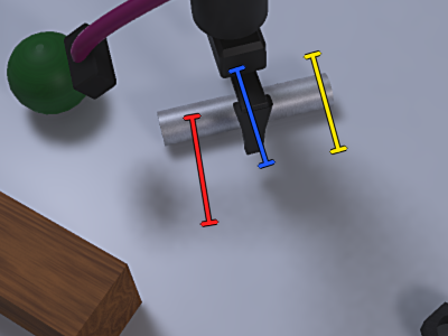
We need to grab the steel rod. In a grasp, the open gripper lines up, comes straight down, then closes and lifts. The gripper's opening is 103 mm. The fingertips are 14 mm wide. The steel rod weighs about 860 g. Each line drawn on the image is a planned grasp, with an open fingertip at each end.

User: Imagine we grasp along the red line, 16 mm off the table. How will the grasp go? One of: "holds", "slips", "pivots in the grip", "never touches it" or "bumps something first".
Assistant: bumps something first
